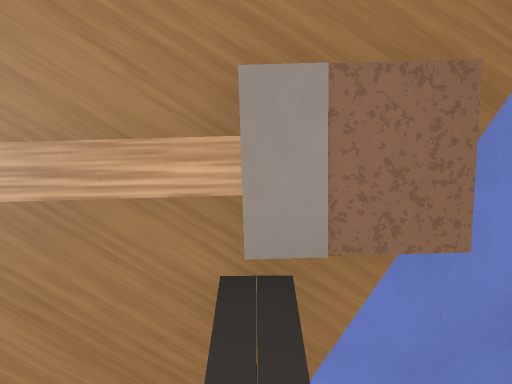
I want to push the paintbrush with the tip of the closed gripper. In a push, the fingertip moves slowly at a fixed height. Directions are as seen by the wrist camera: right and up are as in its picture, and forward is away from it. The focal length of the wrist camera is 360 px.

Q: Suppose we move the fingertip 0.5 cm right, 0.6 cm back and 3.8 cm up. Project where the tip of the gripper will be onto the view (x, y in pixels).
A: (270, 187)

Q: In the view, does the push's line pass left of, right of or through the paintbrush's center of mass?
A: Through it

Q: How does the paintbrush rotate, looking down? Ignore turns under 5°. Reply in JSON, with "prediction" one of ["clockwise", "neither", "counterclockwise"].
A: {"prediction": "neither"}

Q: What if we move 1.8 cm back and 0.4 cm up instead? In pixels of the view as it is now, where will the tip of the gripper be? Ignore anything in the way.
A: (256, 303)
